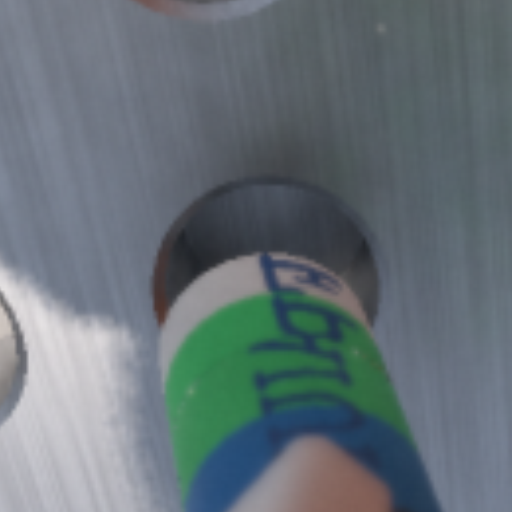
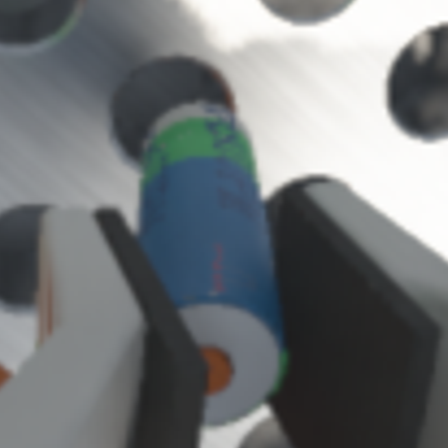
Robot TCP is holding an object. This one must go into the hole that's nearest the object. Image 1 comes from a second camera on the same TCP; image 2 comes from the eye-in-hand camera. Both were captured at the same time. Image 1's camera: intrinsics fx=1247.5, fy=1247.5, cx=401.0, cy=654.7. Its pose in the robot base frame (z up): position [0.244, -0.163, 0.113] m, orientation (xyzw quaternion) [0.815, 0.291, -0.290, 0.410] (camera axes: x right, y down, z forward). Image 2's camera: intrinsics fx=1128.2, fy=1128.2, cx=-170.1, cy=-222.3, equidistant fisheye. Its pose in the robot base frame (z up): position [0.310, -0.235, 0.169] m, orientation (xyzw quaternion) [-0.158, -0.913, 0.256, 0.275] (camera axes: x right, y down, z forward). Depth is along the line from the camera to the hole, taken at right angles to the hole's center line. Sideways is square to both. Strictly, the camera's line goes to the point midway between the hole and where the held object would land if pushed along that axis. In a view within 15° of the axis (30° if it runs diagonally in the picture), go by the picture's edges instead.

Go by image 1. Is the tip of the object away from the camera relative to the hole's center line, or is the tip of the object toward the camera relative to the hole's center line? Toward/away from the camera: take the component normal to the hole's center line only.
toward
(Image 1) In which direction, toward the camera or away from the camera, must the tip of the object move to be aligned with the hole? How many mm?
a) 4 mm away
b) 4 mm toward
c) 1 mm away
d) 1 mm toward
c
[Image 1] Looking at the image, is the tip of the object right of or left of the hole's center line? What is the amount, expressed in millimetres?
0 mm
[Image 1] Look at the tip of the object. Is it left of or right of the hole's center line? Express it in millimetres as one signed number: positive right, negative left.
0
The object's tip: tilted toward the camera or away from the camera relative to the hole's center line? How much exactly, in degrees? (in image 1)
toward, 6 degrees
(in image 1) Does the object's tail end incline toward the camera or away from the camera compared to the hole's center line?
away
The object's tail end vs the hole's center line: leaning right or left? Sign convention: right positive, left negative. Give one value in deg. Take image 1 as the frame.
9
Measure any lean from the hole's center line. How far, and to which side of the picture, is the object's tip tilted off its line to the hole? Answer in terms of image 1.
9° to the left
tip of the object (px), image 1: [265, 350]
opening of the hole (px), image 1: [273, 297]
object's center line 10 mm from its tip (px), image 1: [288, 433]
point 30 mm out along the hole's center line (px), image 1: [270, 505]
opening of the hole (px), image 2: [172, 118]
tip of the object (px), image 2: [197, 154]
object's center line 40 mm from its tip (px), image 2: [203, 311]
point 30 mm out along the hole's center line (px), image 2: [219, 205]
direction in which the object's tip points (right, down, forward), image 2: [0.29, -0.06, 0.96]
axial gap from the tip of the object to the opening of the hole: 12 mm
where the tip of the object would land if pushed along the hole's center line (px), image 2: [180, 122]
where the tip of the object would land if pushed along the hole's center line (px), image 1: [267, 281]
